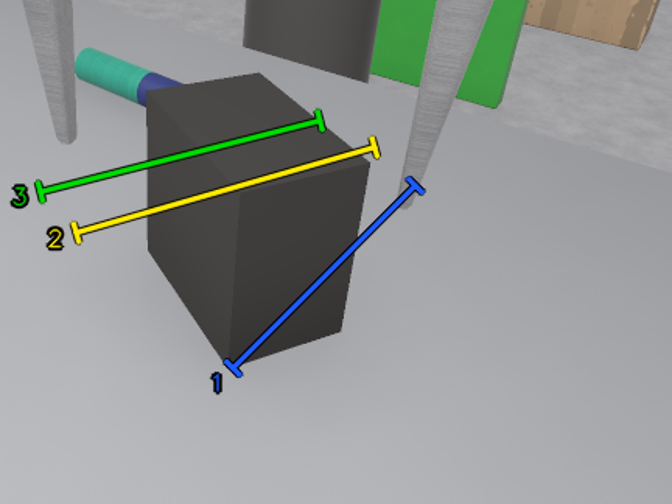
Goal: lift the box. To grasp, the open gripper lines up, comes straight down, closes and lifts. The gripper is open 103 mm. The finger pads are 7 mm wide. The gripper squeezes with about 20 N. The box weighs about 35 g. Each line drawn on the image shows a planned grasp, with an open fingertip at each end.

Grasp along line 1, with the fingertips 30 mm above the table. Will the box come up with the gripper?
No.
